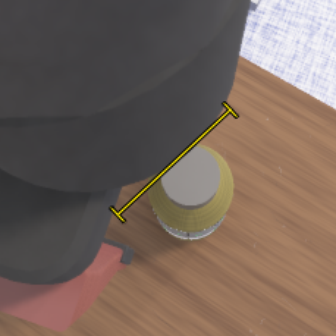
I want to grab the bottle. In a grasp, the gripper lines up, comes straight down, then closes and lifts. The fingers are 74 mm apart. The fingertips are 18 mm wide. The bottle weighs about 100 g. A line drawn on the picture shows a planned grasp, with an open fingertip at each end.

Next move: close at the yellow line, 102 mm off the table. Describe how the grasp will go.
It's held firmly, and lifts cleanly.
